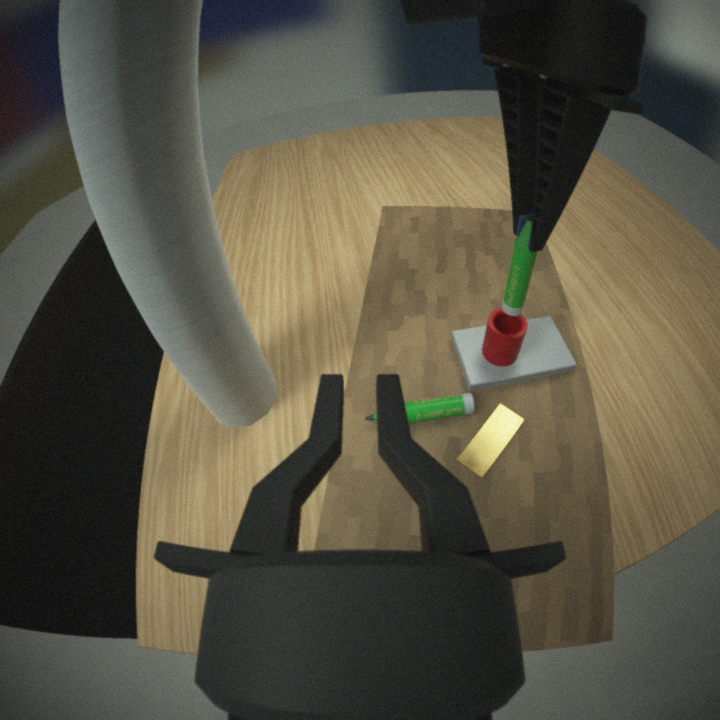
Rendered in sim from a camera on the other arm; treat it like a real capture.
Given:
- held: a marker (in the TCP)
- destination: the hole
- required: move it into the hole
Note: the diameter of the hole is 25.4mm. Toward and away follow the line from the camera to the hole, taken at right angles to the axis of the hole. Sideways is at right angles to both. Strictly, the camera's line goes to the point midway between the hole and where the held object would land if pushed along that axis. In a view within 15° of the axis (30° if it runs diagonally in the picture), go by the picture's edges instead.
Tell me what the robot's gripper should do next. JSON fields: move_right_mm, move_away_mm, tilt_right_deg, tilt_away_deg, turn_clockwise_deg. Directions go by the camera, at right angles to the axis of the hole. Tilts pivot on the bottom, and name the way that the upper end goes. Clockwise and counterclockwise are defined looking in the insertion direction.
{"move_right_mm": -0.4, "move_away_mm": -0.2, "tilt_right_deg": 0, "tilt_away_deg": 0, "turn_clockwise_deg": 0}
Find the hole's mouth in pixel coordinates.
(508, 322)
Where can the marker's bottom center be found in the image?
(511, 308)
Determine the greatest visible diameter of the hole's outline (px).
28
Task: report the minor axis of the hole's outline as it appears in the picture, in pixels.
20
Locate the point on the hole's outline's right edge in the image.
(521, 326)
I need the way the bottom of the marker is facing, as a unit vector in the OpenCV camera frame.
[0.12, 0.60, 0.79]
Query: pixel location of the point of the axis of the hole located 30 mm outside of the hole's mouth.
(514, 297)
